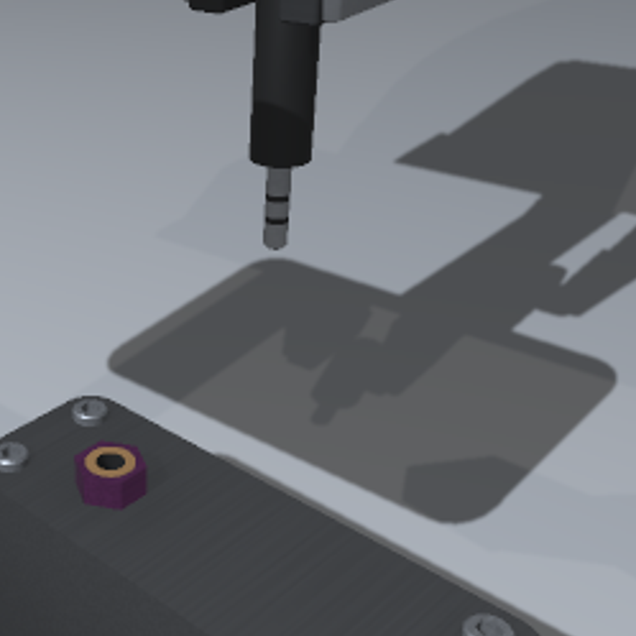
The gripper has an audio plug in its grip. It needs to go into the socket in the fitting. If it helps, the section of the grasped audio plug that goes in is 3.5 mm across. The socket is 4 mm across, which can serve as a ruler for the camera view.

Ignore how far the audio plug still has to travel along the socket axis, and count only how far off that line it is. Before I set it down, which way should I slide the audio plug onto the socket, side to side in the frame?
Left

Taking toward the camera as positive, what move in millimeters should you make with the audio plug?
32 mm
